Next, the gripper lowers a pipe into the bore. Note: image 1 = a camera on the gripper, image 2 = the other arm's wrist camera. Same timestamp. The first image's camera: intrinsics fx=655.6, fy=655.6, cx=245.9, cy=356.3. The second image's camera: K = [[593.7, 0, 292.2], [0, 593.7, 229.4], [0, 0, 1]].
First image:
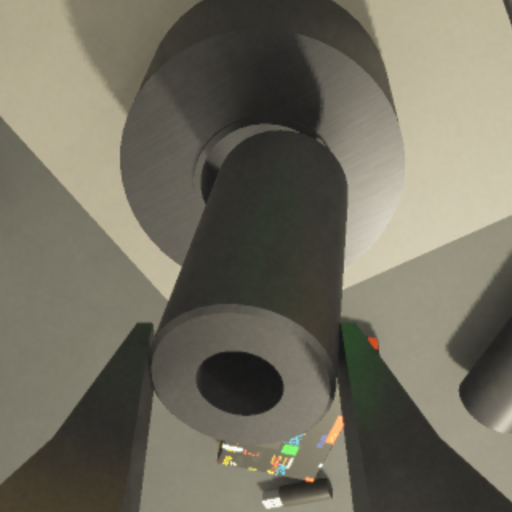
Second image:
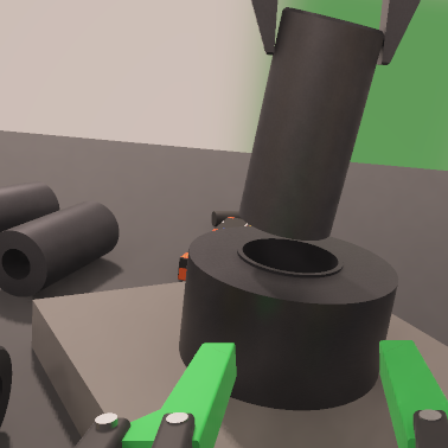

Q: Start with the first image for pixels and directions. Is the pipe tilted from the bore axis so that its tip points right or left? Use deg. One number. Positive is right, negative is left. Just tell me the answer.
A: 5
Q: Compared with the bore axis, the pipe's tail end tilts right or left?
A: Left
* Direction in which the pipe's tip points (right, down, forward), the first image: [0.14, -0.66, 0.74]
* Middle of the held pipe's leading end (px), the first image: (281, 194)
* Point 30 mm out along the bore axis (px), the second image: (301, 181)
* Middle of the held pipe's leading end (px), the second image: (284, 221)
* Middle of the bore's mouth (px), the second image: (290, 254)
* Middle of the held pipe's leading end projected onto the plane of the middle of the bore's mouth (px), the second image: (279, 258)
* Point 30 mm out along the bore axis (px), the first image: (261, 245)
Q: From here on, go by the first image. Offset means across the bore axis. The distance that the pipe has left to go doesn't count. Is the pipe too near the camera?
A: Yes
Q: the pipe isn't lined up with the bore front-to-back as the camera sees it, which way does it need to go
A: back, away from the camera
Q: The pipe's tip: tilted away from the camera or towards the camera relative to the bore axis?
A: Away
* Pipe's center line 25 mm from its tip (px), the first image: (270, 243)
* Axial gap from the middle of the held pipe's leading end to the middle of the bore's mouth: 0.0151 m
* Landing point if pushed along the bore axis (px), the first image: (282, 167)
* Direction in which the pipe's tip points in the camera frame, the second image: [-0.23, 0.92, 0.32]
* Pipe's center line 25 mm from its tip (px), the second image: (300, 159)
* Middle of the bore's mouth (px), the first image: (265, 187)
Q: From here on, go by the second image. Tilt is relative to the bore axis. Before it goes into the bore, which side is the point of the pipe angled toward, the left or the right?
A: It's angled toward the left.
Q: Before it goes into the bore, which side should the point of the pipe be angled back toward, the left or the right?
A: It should be angled back toward the right.
